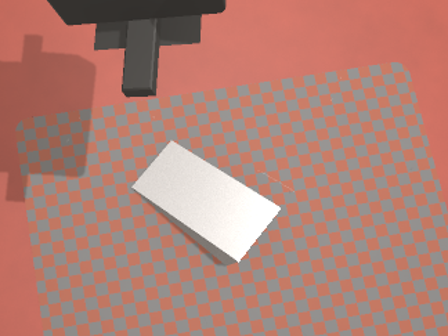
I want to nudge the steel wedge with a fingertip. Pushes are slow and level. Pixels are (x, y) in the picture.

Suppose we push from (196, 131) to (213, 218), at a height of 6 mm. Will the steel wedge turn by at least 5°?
Yes
